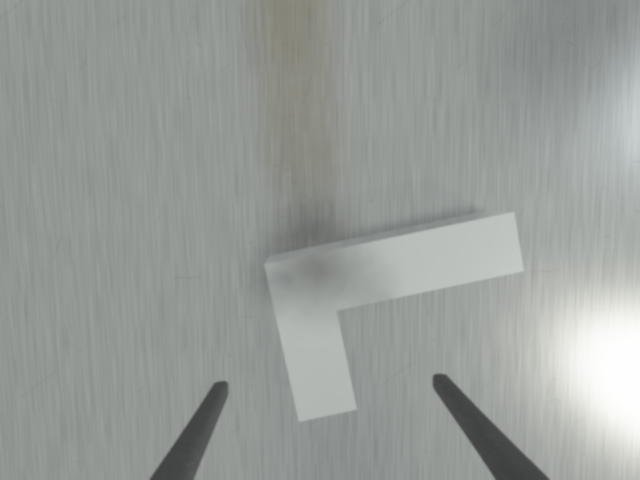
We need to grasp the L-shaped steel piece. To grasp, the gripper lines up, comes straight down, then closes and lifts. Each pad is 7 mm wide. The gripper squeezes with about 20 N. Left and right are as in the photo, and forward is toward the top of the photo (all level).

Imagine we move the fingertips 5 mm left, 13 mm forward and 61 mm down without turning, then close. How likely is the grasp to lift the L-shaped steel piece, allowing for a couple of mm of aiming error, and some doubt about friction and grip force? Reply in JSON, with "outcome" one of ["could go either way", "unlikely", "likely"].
{"outcome": "could go either way"}

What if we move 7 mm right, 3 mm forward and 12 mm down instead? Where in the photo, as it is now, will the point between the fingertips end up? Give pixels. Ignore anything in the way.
(349, 362)

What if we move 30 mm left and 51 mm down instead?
(258, 338)

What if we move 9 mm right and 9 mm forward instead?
(358, 358)

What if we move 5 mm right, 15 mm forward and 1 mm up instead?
(347, 341)

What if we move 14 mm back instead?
(331, 424)

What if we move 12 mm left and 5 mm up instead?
(296, 391)

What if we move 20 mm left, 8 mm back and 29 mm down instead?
(278, 375)

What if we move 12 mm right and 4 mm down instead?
(366, 379)
